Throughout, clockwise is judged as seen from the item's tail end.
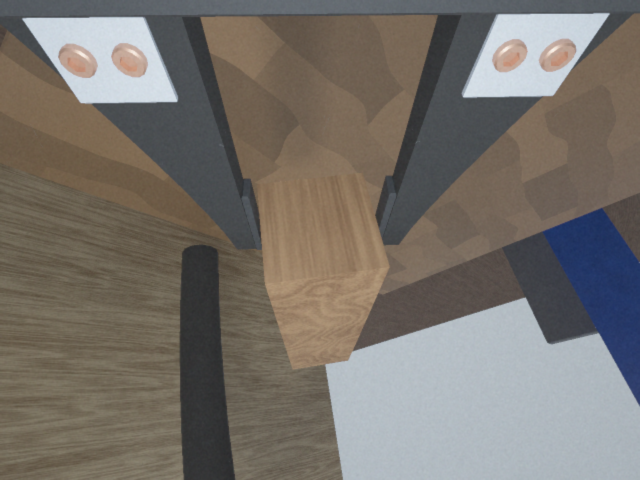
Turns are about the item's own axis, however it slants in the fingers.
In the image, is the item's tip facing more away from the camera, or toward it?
away
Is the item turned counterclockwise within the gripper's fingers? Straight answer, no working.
yes
